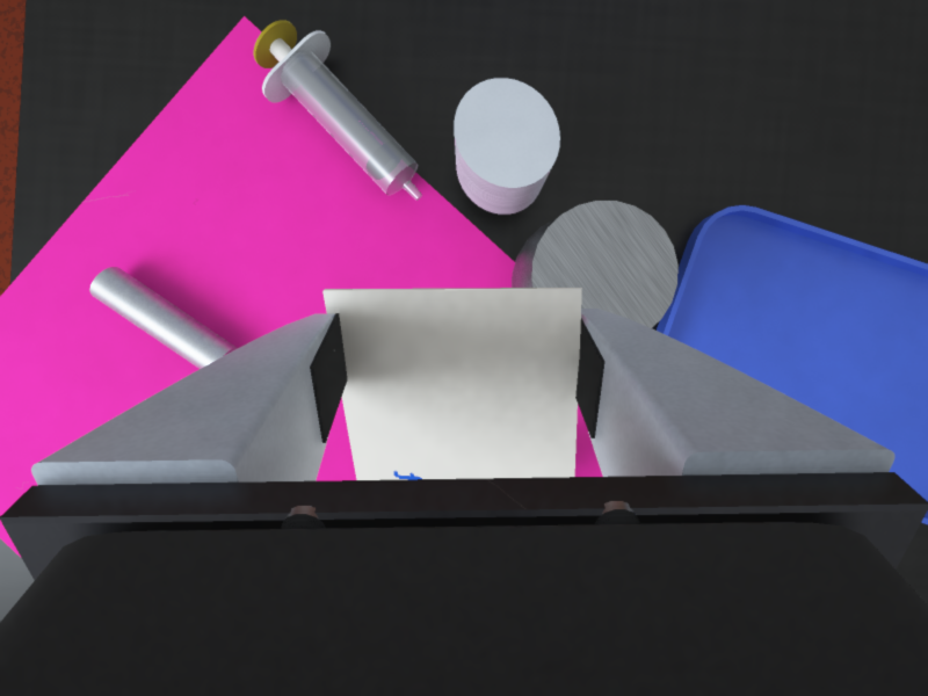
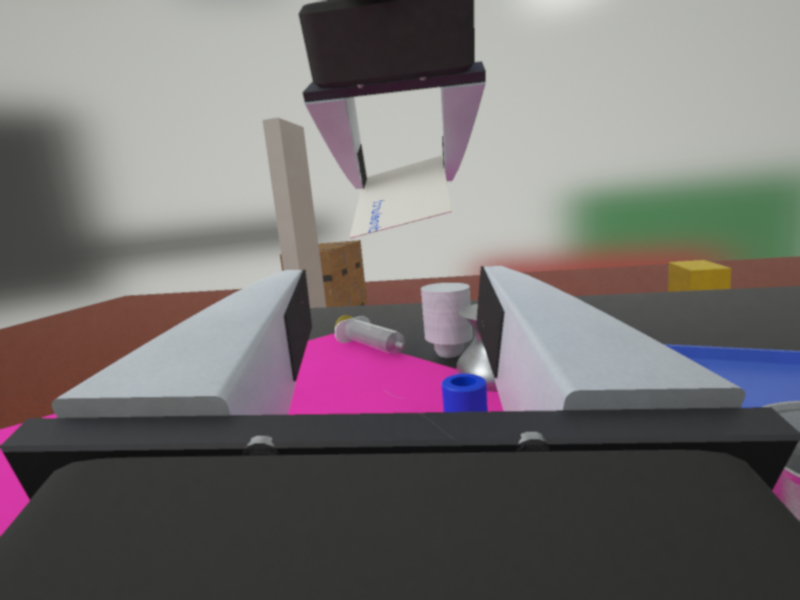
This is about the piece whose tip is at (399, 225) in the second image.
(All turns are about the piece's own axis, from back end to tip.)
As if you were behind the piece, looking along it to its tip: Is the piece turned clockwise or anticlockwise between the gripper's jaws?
clockwise
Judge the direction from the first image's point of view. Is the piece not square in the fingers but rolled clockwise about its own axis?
yes
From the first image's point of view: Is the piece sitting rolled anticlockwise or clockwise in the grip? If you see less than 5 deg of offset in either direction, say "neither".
clockwise
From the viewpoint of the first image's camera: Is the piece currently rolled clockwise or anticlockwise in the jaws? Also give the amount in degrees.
10.3 deg clockwise
